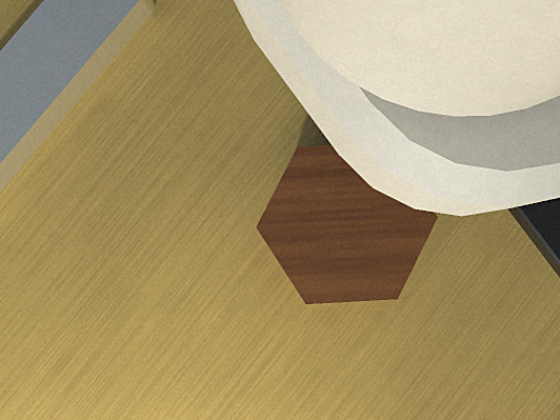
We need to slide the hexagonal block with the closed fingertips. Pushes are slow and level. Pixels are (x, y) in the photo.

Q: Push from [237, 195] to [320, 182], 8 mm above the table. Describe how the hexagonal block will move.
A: It slides, and turns clockwise by about 30° (seen from above).

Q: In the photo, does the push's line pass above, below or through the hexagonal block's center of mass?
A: Above it

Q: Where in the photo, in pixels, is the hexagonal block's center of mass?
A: [344, 224]

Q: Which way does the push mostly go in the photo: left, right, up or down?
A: right
